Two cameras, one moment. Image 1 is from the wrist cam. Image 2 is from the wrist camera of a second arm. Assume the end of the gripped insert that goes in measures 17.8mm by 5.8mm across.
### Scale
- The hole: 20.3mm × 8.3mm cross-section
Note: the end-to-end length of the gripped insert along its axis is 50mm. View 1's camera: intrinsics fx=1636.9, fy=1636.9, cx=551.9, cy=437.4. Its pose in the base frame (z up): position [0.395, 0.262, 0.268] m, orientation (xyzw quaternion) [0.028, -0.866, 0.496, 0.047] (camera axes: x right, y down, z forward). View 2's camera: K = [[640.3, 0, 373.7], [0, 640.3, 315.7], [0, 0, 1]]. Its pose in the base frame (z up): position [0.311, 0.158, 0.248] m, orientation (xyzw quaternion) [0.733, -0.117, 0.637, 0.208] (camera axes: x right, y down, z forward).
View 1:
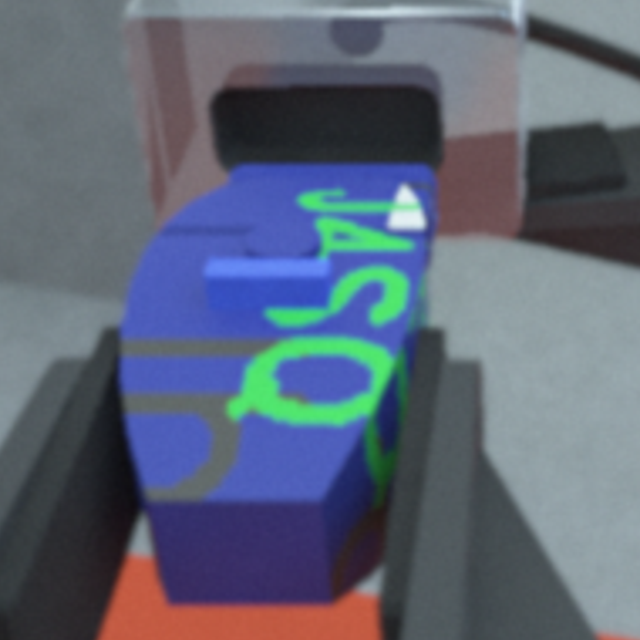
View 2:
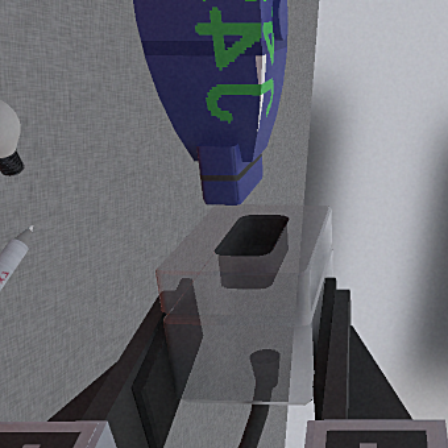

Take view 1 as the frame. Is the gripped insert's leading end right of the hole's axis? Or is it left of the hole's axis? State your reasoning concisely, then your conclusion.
Tip at [335, 193], hole at [327, 132]
Gap along the axis ≈ 7.9 mm
Pushed straight in, it lands at [346, 153]
Its miss has a component of 23.5 px right
Scale that way ≈ 11.09 px/mm
Offset = 23.5 / 11.09 = 2.1 mm
Answer: Right

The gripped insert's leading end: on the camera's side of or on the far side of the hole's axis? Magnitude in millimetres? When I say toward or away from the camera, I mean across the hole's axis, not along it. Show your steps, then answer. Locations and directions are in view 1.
View 1: tip at [335, 193], hole at [327, 132]
View 2: tip at [235, 190], hole at [254, 233]
Let g be the gap along the axis, d the offset away from view 1's camera, and s the offset to the right in view 1
s ≈ 2.1 mm
In view 1 it looks 4.8 mm out along the axis: 0.44 g + 0.9 d - 0.01 s = 4.8
In view 2 it looks 7.2 mm out along the axis: 0.95 g + 0.17 d - 0.27 s = 7.2
Solving: g = 7.9 mm, d = 1.5 mm
Answer: Far side, 1.5 mm

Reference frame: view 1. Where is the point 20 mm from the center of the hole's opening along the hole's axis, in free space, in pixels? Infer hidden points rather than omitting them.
[297, 238]

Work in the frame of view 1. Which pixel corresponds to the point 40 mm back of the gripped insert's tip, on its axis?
[265, 464]

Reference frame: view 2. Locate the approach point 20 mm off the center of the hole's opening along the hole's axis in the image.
[243, 111]

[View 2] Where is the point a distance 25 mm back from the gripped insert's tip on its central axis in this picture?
[219, 20]

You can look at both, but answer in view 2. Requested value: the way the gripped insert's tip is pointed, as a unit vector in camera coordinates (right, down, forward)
[0.00, 0.90, 0.44]

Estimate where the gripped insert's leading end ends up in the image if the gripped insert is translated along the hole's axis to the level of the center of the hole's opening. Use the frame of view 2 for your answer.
[240, 236]

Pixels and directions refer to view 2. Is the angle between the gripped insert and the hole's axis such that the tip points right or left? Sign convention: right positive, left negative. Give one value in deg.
0
